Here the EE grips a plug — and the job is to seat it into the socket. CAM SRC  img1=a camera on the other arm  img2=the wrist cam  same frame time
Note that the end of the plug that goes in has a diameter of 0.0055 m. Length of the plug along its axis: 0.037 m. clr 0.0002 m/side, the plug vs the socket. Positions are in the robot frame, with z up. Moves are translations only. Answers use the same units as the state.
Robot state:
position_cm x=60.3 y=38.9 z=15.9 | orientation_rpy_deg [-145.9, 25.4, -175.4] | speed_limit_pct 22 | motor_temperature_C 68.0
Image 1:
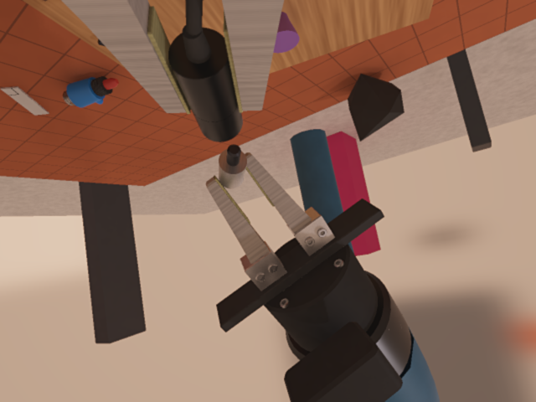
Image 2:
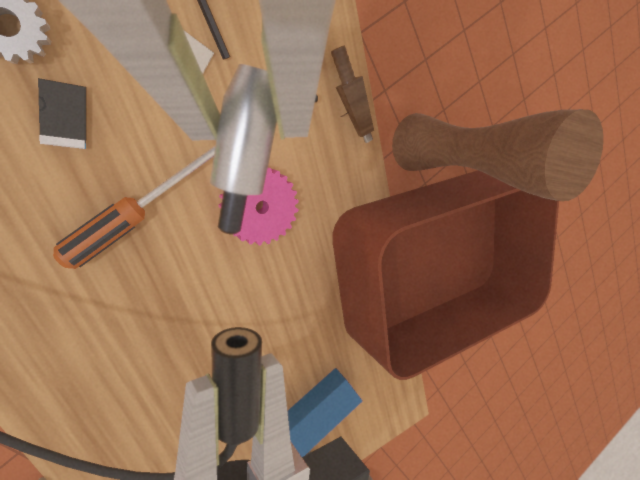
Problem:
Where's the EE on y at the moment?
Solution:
38.9 cm
